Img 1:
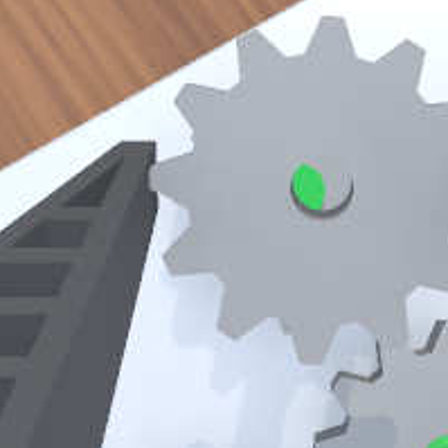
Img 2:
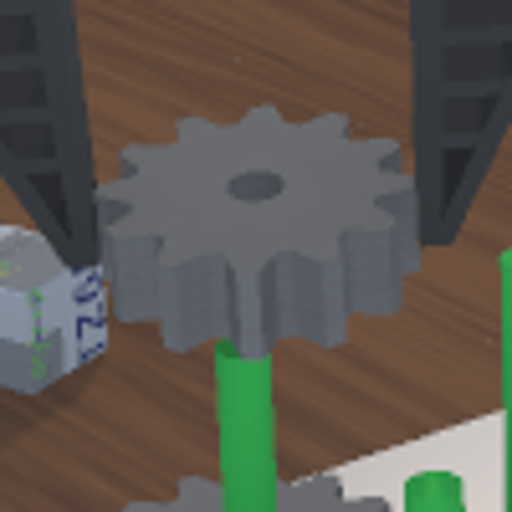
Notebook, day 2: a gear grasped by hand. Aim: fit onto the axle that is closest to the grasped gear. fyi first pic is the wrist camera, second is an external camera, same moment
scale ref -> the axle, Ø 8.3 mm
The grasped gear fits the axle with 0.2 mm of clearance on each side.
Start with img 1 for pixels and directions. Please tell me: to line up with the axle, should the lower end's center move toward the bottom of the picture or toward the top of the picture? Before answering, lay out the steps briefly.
Lower end at (321, 181), axle at (299, 190)
Gap along the axis ≈ 12.3 mm
Pushed straight on, it lands at (320, 186)
Its miss has a component of 4.2 px toward the top of the picture
Scale that way ≈ 6.36 px/mm
Offset = 4.2 / 6.36 = 0.7 mm
Answer: Down

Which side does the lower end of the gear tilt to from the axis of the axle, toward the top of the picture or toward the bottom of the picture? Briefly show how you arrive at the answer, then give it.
Lower end at (321, 181)
10 mm back along its center line: (321, 185)
If it were straight, that would be at (322, 176)
The difference has a component of 9.5 px toward the bottom of the picture
At about 7.14 px/mm, that's 9.5 / 7.14 = 1.3 mm
Its tail end leans asin(1.3 / 10) = 7° that way, so its lower end points toward the top of the picture
Answer: Up
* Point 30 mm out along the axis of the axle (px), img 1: (298, 177)
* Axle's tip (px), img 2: (242, 346)
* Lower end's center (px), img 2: (261, 269)
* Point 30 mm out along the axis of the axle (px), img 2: (233, 164)
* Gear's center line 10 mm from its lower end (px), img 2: (257, 213)
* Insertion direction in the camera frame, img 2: [0.02, 0.94, 0.33]
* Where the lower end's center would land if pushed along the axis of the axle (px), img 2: (264, 343)

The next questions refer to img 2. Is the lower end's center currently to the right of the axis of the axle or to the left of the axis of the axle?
Right

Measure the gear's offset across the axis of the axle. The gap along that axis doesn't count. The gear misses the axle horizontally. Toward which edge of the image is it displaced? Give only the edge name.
right
